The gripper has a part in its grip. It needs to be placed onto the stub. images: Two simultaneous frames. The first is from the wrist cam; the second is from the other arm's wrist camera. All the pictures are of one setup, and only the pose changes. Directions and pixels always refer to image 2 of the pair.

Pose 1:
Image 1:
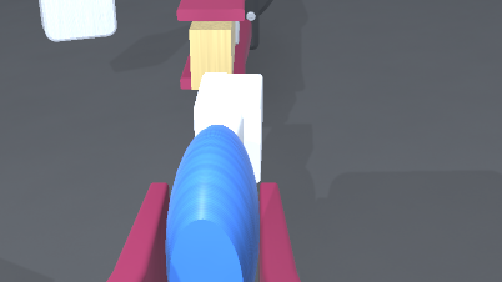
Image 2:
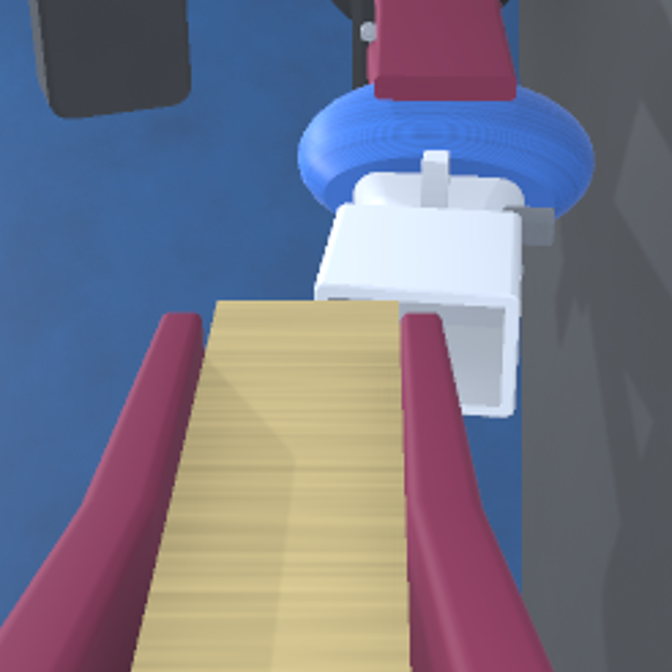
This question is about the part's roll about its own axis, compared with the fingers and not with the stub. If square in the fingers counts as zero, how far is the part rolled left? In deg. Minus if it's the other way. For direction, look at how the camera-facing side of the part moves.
0

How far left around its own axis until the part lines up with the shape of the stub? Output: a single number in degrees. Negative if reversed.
0

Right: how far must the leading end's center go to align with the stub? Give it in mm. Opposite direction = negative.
-12.6

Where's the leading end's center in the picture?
[415, 352]

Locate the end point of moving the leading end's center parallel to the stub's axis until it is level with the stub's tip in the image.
[417, 406]

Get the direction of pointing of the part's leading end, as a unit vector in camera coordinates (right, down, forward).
[-0.11, 0.44, -0.89]

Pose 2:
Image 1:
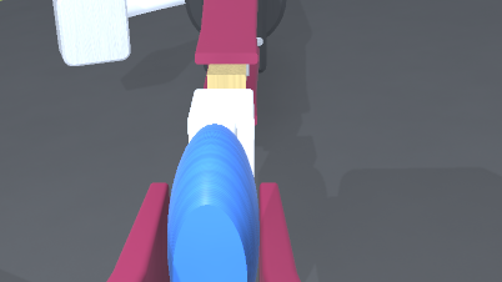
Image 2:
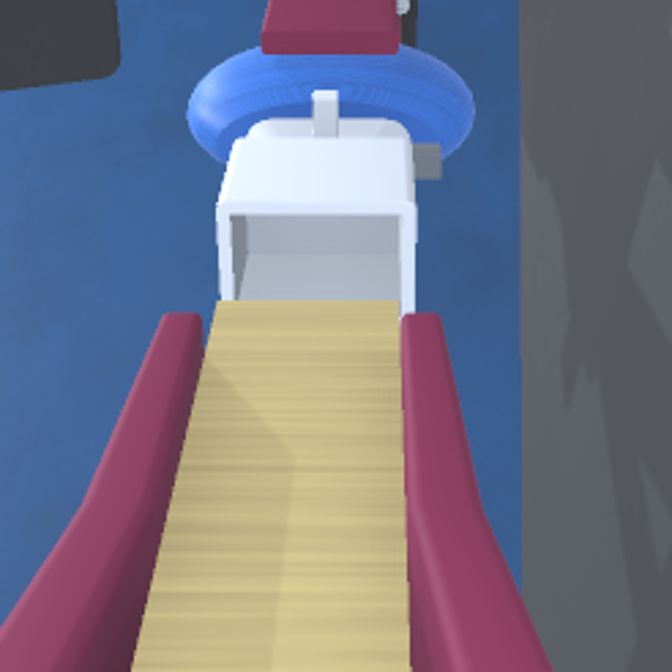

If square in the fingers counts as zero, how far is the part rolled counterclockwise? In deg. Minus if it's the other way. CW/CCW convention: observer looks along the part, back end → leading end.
0

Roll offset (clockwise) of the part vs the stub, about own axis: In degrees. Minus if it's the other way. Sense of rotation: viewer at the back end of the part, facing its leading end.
0

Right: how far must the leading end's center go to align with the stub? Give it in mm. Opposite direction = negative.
0.0

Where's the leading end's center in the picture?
[317, 266]

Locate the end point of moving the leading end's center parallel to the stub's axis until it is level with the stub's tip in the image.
[309, 351]

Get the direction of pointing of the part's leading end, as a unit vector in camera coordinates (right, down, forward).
[0.00, 0.40, -0.92]

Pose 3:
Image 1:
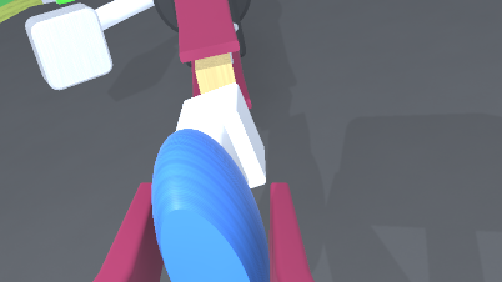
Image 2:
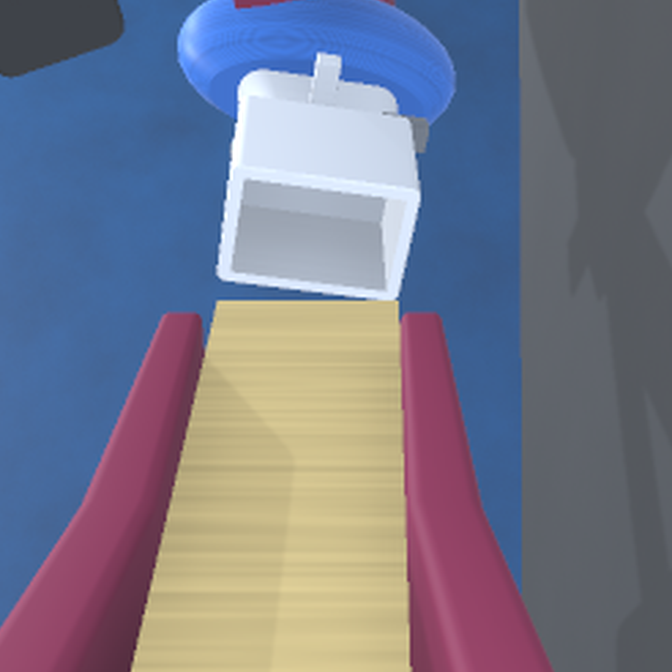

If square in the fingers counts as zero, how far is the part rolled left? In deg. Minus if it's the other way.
-21

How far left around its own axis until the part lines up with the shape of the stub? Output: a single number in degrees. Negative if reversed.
10

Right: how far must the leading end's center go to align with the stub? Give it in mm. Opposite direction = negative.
0.3

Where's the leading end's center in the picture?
[317, 236]

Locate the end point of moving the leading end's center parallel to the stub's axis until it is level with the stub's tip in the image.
[306, 351]

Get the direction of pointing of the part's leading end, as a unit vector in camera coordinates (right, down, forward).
[0.04, 0.49, -0.87]

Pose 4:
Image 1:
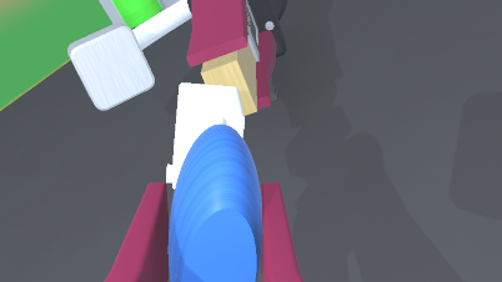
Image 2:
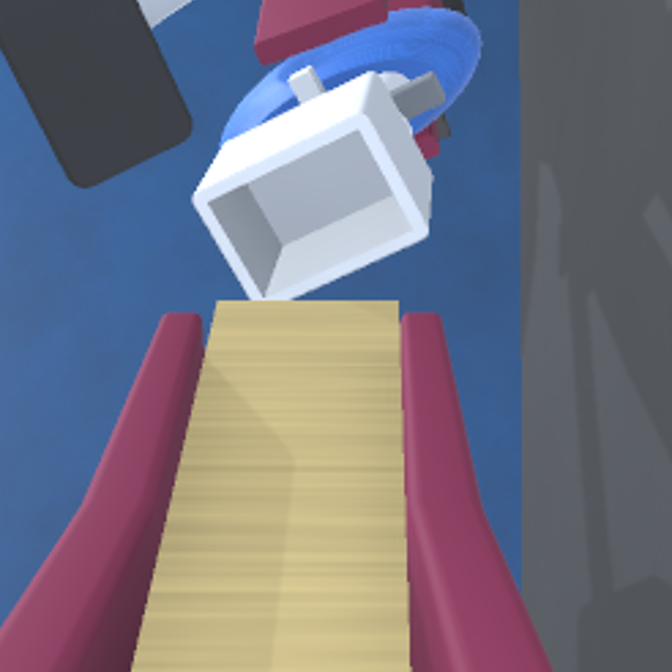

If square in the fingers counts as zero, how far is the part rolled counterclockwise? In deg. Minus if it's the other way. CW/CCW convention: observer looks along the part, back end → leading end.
-7

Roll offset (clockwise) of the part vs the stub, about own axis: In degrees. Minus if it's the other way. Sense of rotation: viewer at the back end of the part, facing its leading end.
28

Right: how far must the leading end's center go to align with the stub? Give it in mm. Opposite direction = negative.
1.6

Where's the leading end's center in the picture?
[309, 216]

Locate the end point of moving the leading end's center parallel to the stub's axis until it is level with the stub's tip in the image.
[300, 295]

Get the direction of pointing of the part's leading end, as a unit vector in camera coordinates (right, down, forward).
[-0.07, 0.32, -0.95]

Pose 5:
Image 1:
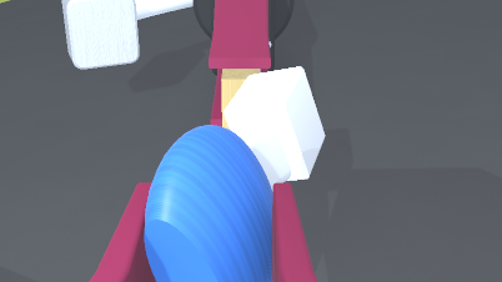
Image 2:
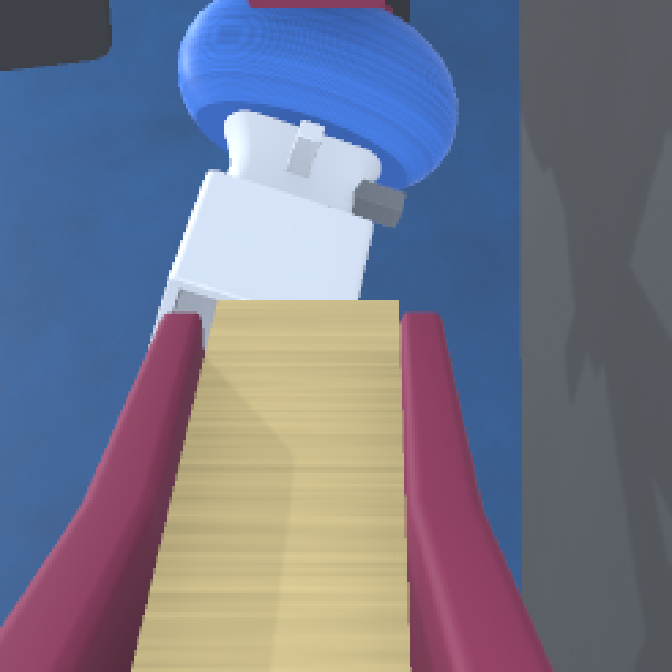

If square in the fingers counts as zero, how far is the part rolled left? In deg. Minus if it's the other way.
-20

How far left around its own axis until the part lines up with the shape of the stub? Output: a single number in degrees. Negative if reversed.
18

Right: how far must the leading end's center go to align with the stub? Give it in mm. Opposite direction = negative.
7.9

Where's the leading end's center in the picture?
[246, 345]

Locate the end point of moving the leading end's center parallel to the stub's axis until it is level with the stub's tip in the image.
[226, 456]

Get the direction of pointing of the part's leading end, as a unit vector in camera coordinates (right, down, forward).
[-0.15, 0.67, -0.73]
